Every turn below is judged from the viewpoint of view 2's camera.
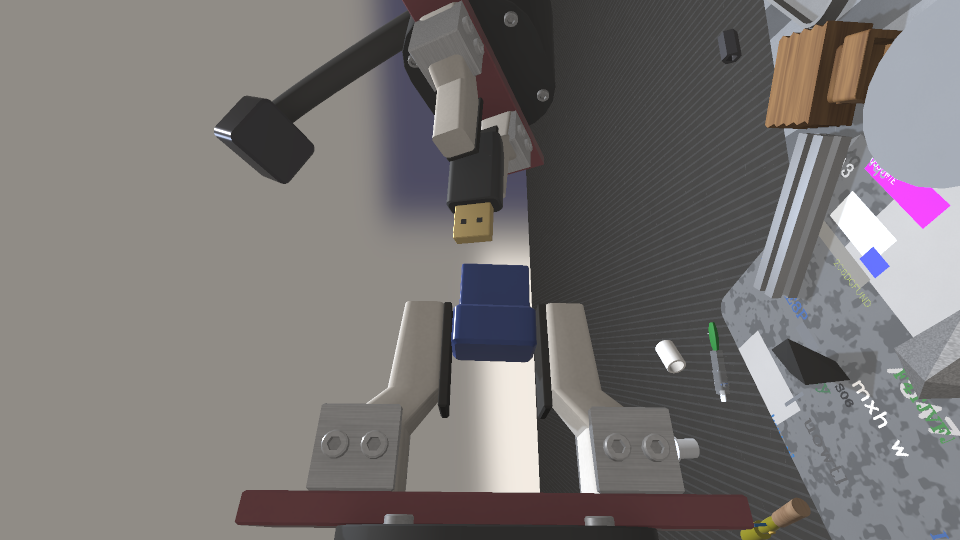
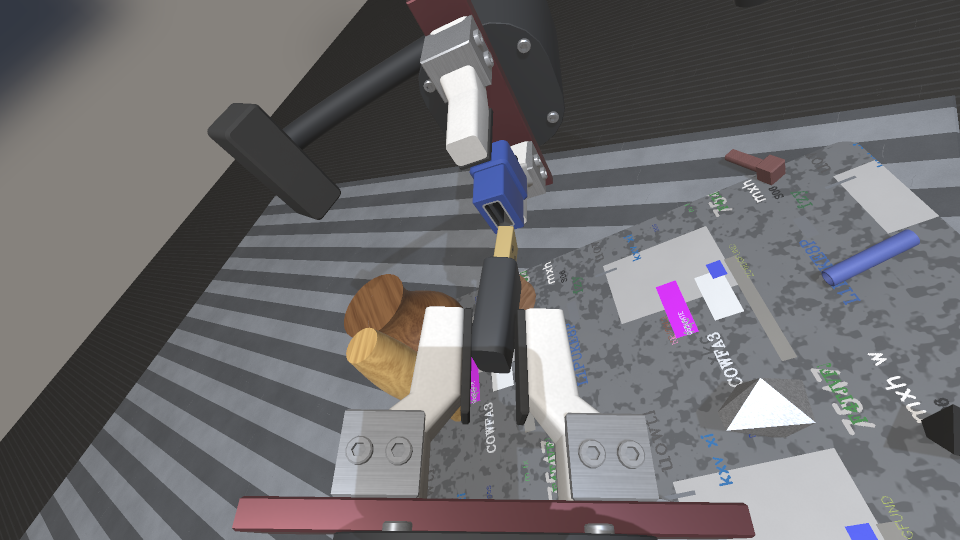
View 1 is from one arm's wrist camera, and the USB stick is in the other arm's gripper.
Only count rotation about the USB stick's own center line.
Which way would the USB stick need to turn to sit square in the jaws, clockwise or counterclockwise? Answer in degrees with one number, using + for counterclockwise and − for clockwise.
-10.9
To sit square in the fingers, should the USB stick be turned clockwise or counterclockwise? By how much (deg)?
Clockwise, 10.9°
